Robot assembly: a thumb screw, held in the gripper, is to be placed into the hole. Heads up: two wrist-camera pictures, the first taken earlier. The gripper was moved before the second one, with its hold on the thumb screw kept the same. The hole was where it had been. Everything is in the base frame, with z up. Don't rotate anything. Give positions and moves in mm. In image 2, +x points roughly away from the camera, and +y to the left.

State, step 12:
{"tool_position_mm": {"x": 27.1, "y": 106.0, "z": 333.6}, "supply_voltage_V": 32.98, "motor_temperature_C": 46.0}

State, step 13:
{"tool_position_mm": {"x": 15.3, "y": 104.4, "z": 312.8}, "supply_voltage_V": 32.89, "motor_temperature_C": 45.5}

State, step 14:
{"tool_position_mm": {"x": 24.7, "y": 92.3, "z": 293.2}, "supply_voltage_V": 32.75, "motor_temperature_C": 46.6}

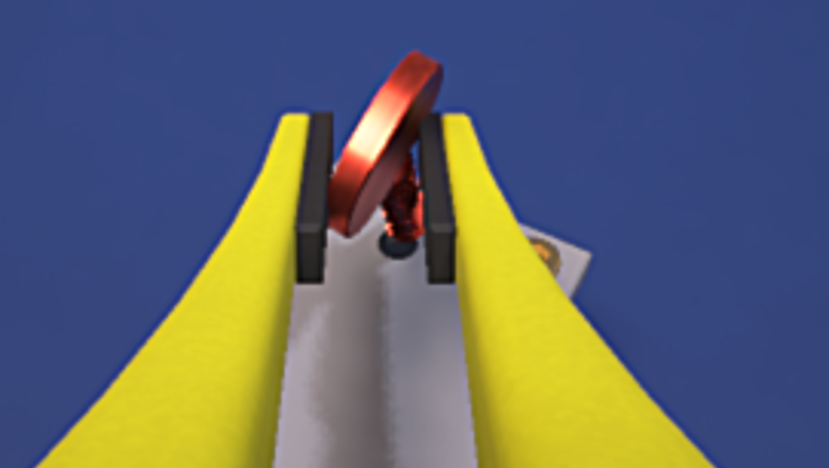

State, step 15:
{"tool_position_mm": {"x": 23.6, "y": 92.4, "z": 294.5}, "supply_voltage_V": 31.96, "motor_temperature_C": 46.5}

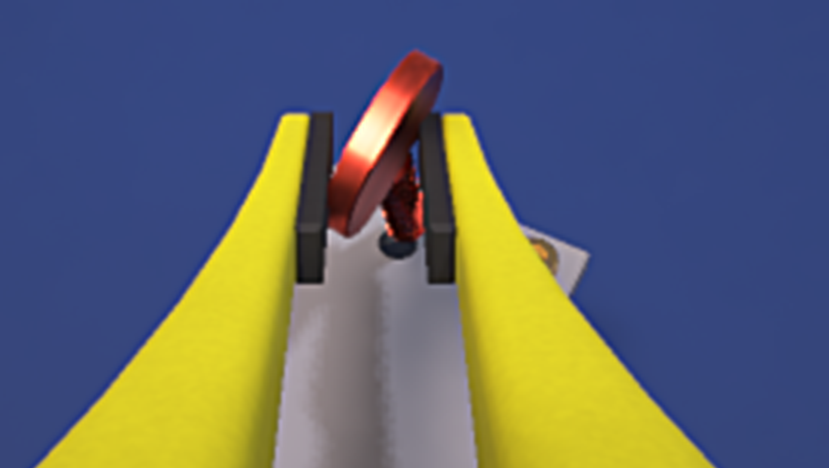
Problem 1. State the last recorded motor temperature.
46.5 C
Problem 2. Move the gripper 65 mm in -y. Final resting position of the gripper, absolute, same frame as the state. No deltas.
{"x": 23.6, "y": 27.4, "z": 294.5}
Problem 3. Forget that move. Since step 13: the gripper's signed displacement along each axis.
{"x": 8.3, "y": -12.0, "z": -18.3}
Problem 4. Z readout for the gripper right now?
294.5 mm
